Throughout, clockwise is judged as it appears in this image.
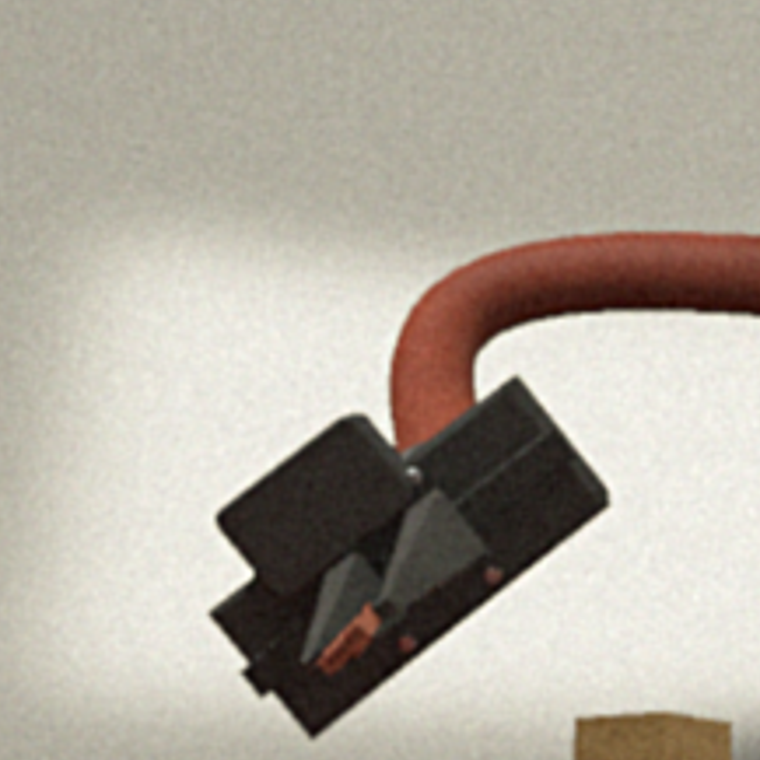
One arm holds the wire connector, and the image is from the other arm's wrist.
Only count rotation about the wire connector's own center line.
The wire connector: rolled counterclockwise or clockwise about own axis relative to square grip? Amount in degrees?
9° counterclockwise
